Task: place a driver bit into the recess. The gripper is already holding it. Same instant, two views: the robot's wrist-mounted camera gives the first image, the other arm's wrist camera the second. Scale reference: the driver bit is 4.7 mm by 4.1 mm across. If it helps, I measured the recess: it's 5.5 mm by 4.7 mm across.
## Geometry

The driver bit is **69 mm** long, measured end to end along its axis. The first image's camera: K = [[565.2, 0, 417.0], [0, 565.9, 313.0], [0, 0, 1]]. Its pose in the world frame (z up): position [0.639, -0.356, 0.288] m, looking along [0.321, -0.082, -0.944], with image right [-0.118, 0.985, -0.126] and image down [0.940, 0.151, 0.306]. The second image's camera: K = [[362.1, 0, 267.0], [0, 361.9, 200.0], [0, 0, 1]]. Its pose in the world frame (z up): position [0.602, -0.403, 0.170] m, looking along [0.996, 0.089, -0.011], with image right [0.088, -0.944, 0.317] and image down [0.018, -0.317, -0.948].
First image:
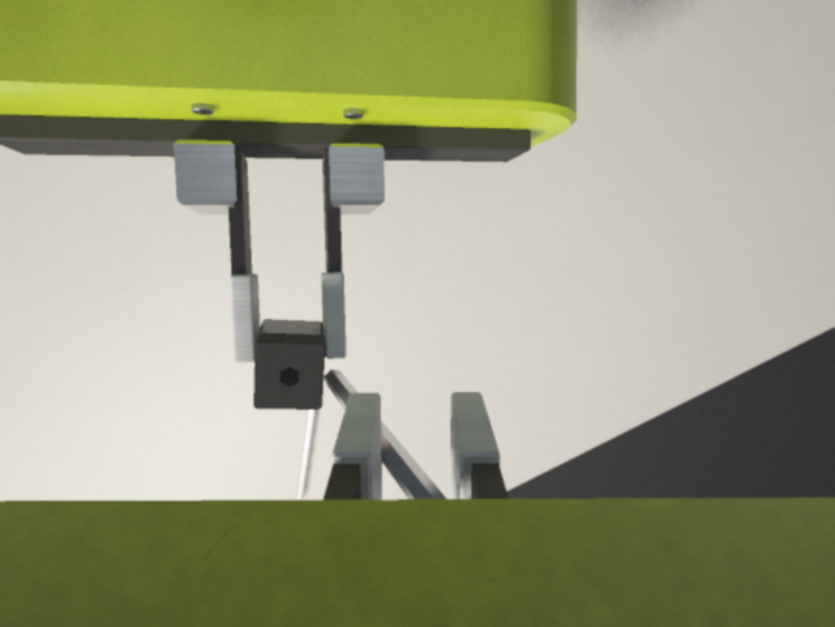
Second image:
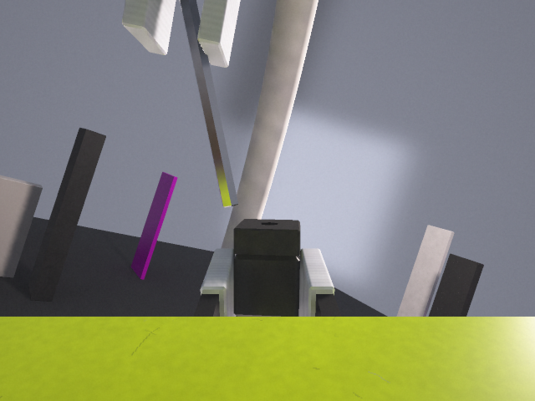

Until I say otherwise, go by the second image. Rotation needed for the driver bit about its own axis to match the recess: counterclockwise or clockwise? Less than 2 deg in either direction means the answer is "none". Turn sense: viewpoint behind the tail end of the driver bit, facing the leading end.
Clockwise
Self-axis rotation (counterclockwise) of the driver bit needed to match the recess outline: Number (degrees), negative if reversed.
-17
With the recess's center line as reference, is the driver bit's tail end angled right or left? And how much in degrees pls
12 deg left
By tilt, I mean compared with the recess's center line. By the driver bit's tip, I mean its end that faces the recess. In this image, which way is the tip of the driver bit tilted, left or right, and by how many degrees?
Right, 12 degrees
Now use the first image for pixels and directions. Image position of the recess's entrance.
(289,376)
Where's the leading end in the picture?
(332,377)
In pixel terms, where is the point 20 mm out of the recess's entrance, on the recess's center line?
(286,408)
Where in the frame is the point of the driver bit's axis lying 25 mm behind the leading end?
(363,416)
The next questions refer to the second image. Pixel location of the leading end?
(230,206)
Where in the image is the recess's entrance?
(269,223)
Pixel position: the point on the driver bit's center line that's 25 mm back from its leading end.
(211,114)
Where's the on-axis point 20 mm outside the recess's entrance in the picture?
(270,151)
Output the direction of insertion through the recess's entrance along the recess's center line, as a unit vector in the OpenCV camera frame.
[-0.01, 1.00, 0.09]
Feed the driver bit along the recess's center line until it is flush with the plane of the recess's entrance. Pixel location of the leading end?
(230,223)
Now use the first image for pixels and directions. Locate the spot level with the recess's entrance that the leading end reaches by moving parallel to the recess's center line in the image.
(332,370)
